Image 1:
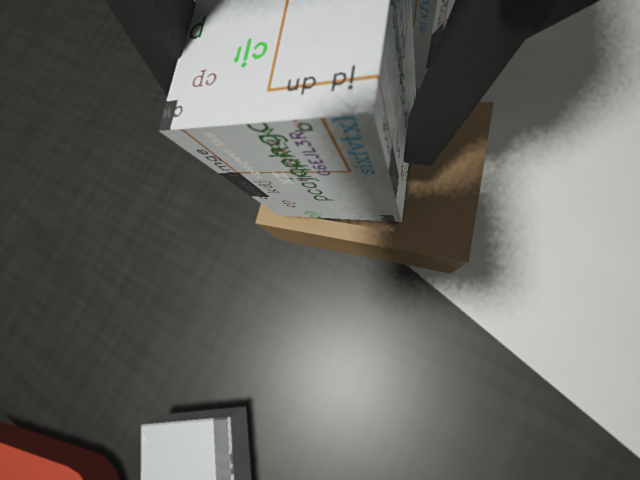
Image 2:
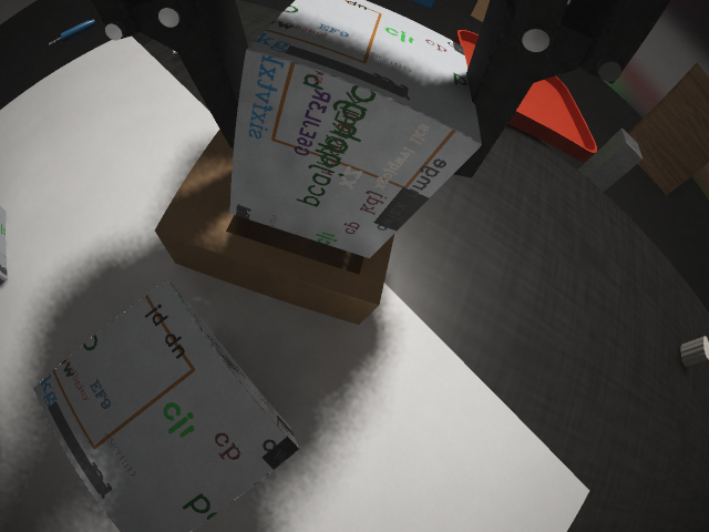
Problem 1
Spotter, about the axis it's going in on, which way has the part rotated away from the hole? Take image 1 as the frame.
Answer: Counterclockwise

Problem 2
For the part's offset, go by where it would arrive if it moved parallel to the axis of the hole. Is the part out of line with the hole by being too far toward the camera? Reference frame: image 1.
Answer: Yes

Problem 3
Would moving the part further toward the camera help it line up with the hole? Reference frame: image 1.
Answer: No

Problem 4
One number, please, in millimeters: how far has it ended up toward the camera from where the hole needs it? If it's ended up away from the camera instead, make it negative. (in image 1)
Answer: +1.4 mm

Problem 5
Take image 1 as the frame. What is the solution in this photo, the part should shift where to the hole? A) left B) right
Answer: B

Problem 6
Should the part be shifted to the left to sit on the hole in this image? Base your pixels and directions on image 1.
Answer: No

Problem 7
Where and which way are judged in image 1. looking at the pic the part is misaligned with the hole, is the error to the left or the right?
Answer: to the left

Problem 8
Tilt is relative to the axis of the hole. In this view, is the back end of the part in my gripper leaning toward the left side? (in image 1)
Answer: Yes

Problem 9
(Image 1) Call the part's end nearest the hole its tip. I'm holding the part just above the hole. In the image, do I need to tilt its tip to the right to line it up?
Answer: No

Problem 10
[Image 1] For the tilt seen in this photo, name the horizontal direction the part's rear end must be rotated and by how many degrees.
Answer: Right, 7.2°

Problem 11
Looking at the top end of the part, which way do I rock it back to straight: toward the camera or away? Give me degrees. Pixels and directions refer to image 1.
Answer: Toward the camera, 2.3°
